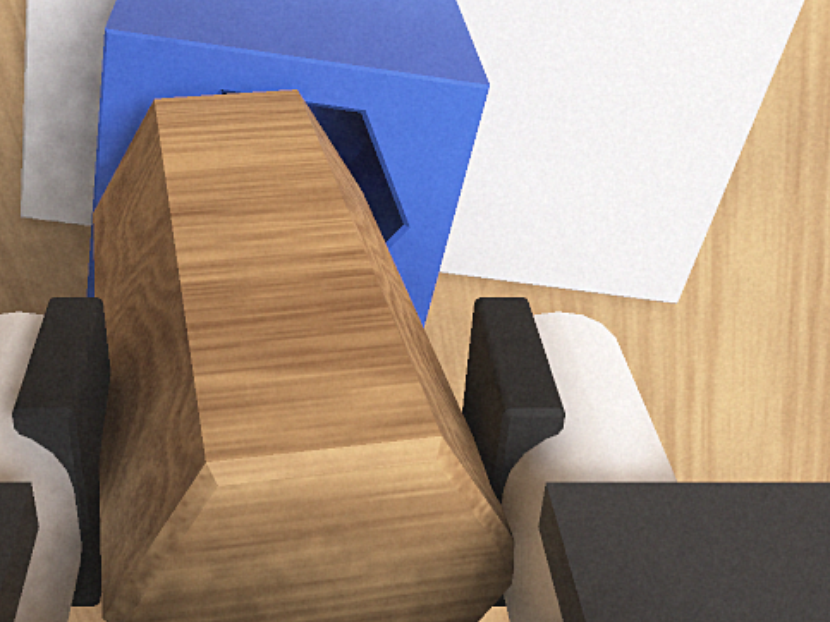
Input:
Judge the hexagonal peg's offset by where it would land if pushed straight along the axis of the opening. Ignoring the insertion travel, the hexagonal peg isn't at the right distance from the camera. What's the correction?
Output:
Move it farther from the camera.

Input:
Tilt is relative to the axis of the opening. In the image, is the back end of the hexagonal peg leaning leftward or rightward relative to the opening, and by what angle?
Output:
Rightward, 9°

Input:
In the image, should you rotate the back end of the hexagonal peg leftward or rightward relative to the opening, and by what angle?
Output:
Leftward, 9°

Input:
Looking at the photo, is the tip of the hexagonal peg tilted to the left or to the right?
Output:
To the left.

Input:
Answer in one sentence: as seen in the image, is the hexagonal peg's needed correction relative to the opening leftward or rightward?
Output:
Its needed correction is rightward.

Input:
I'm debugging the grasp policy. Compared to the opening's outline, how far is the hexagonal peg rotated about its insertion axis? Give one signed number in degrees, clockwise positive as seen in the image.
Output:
-9°
